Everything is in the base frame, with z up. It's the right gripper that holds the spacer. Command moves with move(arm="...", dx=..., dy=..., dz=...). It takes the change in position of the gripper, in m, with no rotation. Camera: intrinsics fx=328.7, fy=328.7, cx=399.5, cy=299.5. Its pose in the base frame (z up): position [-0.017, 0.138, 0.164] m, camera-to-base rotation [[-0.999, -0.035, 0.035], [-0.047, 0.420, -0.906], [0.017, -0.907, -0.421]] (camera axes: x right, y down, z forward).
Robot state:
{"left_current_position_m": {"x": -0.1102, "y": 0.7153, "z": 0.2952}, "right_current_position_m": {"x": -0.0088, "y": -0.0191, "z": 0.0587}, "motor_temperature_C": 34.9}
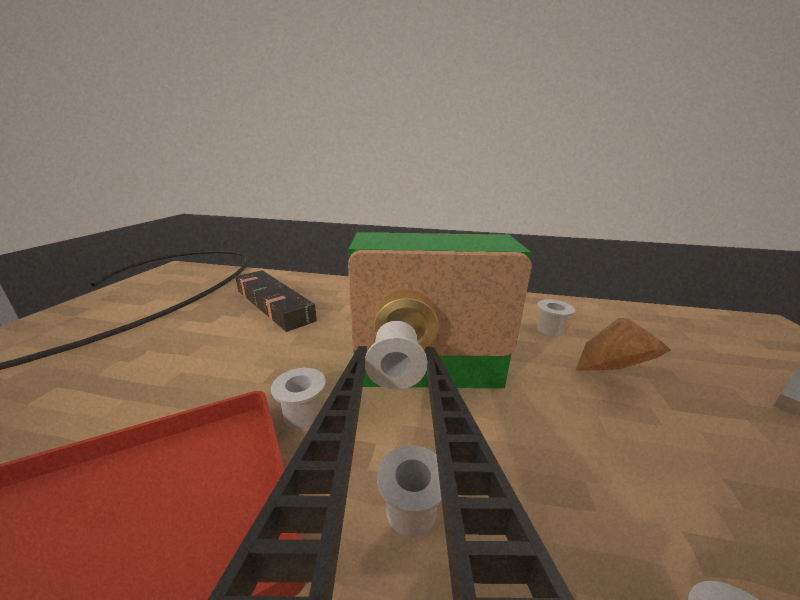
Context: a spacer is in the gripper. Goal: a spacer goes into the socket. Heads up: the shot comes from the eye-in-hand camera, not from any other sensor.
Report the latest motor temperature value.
34.9 C

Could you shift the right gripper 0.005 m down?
move(arm="right", dx=0.0000, dy=0.0000, dz=-0.0050)

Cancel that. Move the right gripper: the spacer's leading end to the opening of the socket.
move(arm="right", dx=-0.0056, dy=-0.0076, dz=0.0036)
